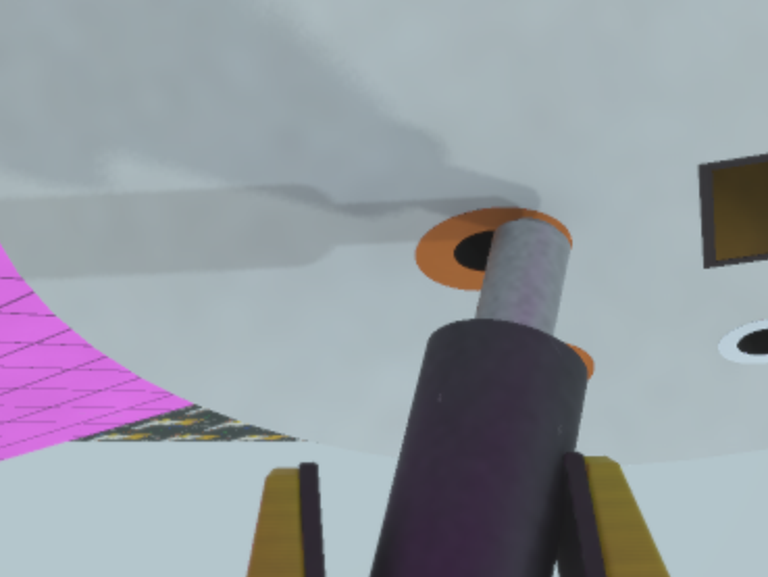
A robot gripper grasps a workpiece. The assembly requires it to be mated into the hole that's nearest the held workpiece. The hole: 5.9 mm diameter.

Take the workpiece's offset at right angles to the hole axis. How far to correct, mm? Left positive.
3.1 mm
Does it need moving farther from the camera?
Yes.
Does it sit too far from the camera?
No.
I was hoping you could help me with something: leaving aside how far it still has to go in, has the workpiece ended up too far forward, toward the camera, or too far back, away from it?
forward
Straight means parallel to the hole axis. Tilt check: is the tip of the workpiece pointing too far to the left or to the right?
right
